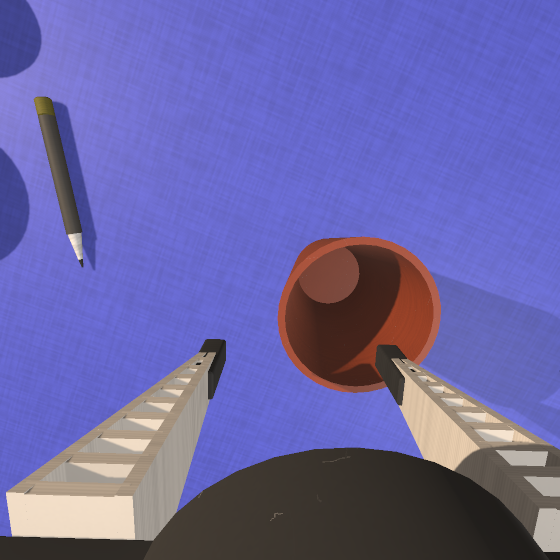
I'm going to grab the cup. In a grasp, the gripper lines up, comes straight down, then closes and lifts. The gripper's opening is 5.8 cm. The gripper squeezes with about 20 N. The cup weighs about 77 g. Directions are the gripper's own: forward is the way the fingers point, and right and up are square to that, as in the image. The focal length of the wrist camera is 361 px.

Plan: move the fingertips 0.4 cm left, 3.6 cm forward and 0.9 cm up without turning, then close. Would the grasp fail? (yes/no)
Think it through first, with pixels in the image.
Open fingertips: (228, 303) and (349, 307)
Their height above the table: 10.8 cm
Way in: clear.
The fingers overlap it by 0.5 cm from their tips.
Width at the pads: 0.4 cm
Once gripped, the pads press on it about 10° from head-on.
Weight: about 77 g
Center of mass: (339, 289), 3.6 cm horizontally from the middle of where it's gripped
The pads can hold that.
Answer: no

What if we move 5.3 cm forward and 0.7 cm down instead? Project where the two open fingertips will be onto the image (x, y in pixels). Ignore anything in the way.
(240, 323) and (348, 326)

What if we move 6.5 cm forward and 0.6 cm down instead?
(242, 314) and (345, 317)

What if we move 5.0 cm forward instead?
(240, 312) and (350, 315)

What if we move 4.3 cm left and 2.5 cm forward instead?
(140, 326) and (268, 330)

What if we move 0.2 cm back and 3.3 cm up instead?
(225, 269) and (384, 274)

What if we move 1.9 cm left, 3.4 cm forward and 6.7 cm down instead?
(199, 444) and (310, 447)

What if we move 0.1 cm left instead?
(224, 350) and (373, 355)
